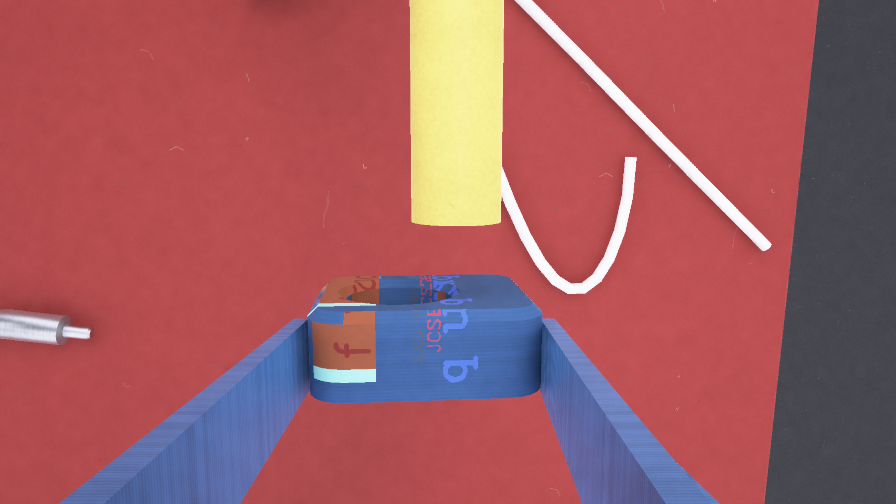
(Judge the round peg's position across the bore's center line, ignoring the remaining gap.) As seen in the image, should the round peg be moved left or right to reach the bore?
Left

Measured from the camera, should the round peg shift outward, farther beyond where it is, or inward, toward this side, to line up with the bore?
Outward

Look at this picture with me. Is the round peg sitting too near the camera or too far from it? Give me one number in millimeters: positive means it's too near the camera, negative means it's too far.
+5.8 mm
